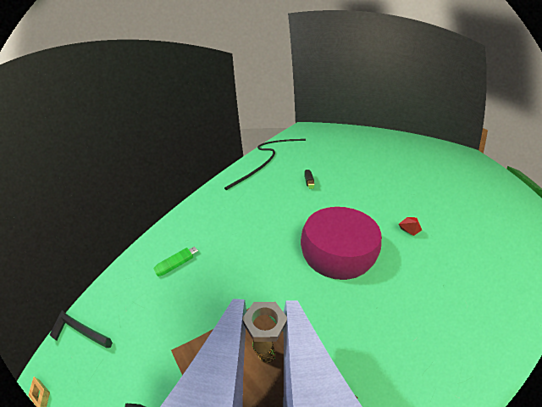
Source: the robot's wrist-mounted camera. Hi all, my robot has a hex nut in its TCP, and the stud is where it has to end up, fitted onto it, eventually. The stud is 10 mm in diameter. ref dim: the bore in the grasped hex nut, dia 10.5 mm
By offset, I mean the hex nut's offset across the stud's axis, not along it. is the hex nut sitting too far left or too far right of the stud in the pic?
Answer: too far right
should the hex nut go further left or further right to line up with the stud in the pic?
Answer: further left
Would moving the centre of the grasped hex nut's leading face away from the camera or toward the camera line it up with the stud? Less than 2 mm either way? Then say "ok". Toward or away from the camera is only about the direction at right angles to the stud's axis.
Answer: Toward
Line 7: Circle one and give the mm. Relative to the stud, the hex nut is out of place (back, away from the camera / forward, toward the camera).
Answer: Back, away from the camera, 5 mm
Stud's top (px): (262,344)
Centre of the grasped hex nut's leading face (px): (264,325)
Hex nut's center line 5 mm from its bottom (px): (264,321)
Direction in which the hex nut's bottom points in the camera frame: [-0.03, 0.82, 0.57]
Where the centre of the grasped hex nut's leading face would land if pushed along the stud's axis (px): (266,333)
